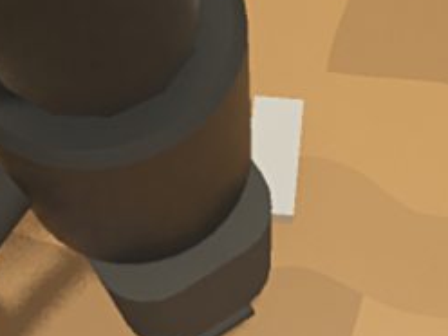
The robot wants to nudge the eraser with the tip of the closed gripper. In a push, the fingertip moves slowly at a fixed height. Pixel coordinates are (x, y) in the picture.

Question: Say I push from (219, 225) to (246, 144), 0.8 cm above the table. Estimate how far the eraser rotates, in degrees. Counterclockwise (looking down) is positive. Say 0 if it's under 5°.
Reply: 0
